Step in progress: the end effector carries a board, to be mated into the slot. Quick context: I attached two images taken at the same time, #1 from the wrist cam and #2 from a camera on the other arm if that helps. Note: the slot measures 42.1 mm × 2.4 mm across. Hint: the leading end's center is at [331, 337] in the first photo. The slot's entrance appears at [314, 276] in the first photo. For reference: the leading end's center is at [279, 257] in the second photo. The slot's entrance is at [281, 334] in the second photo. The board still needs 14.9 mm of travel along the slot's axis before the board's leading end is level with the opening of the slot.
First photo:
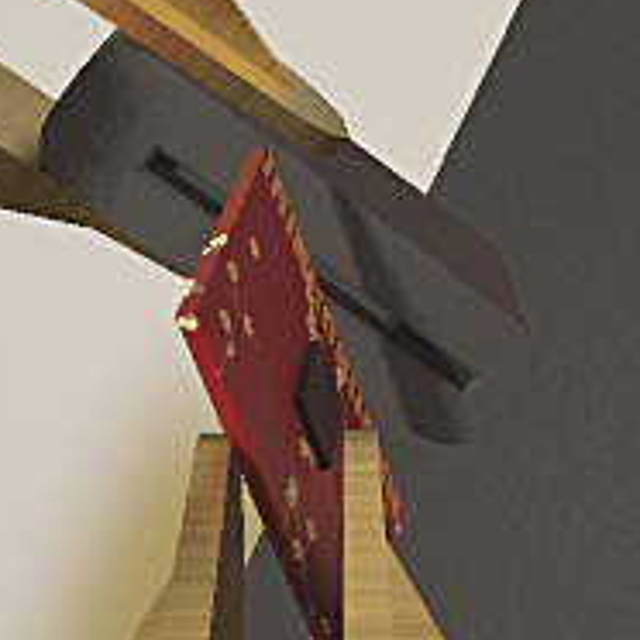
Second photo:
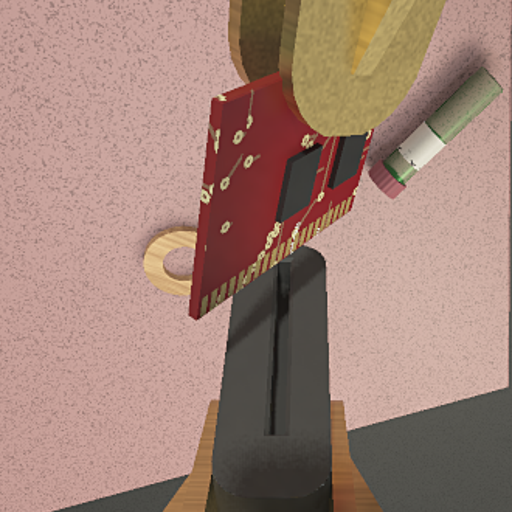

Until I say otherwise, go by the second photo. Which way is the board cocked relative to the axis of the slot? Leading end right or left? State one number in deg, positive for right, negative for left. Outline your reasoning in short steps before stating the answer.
Leading end at [279, 257]
20 mm back along its center line: [303, 146]
If it were straight, that would be at [277, 142]
The difference has a component of 25.9 px right
At about 7.15 px/mm, that's 25.9 / 7.15 = 3.6 mm
Its tail end leans asin(3.6 / 20) = 10° that way, so its leading end points left
=> -10
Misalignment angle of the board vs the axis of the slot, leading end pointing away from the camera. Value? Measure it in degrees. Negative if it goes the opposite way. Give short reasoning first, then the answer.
If it were straight, the board would be seen about 53° from end-on
It's seen about 52° from end-on
Its tail end leans 53 - 52 = 1° towards the camera, so its leading end points away from the camera
=> 1
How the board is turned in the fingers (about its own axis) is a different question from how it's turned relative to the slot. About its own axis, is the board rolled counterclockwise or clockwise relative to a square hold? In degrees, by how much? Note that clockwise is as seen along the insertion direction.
18° counterclockwise
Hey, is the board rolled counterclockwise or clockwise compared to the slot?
Clockwise
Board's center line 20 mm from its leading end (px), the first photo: [302, 450]
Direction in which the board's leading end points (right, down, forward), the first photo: [0.07, -0.42, 0.91]
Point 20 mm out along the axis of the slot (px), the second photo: [279, 239]
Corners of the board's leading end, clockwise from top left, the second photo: [188, 315], [342, 207], [350, 211], [197, 321]
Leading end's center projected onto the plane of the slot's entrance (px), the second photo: [280, 325]
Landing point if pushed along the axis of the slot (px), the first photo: [332, 287]
